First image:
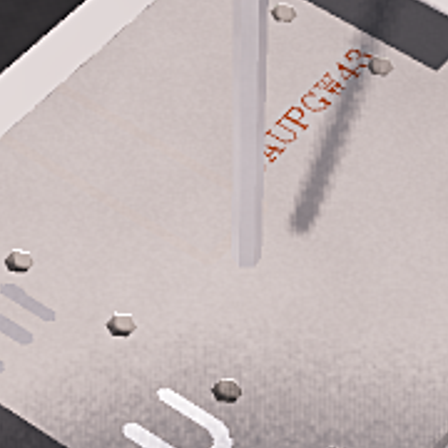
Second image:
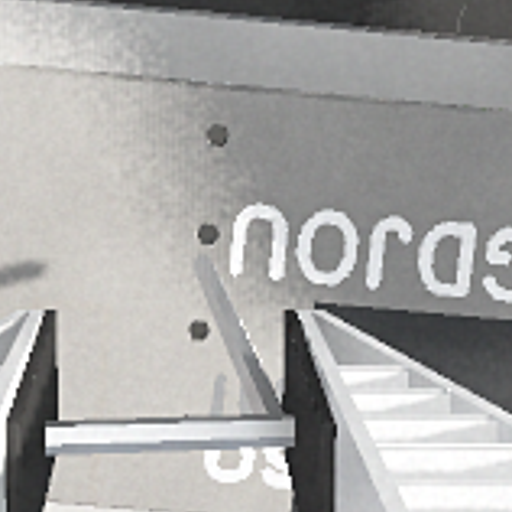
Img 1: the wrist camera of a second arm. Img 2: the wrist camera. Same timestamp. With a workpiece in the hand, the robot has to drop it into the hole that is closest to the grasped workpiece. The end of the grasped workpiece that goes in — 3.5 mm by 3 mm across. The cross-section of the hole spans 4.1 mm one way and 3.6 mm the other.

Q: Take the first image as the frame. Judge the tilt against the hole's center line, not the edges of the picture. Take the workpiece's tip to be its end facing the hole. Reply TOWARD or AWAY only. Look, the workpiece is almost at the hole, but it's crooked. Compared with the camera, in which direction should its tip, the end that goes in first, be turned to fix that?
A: TOWARD
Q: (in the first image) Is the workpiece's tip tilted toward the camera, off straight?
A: No.
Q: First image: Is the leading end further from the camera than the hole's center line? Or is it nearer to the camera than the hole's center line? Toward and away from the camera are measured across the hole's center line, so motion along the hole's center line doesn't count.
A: Further
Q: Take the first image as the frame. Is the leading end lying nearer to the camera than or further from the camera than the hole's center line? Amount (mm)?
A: Further, 1 mm
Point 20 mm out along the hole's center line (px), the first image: (236,288)
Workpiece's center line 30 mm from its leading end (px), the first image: (249,74)
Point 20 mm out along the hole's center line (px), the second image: (211,260)
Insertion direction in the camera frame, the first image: [-0.04, 0.48, 0.88]
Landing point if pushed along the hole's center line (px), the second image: (199,233)
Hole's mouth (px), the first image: (226,390)
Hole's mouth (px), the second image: (207,234)
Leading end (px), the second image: (203,265)
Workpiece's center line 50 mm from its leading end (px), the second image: (250,369)
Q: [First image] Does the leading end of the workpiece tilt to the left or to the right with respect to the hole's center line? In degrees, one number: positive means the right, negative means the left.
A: 3
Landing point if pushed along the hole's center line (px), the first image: (233,384)
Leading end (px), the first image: (246,258)
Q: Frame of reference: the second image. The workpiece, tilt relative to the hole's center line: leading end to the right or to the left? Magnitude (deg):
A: Left, 5°
